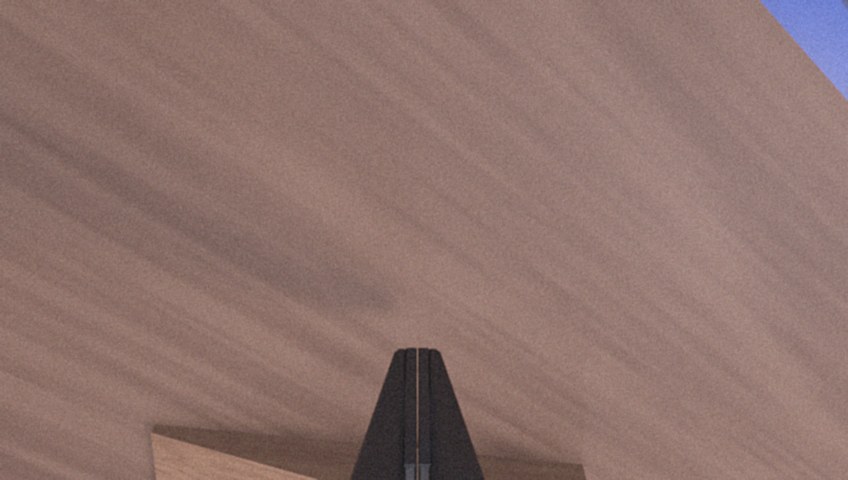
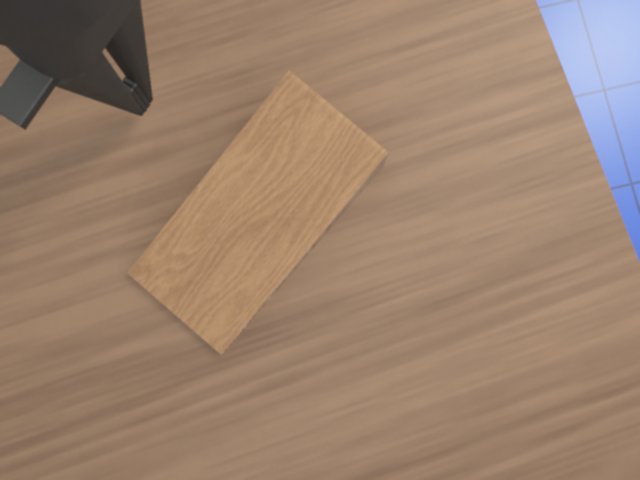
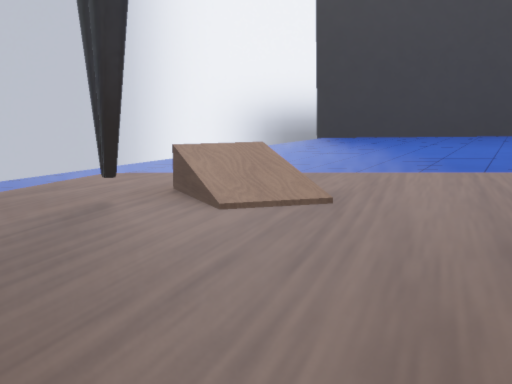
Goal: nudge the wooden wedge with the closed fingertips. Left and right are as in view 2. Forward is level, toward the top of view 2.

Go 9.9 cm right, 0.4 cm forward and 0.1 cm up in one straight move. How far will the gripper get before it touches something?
About 5.5 cm
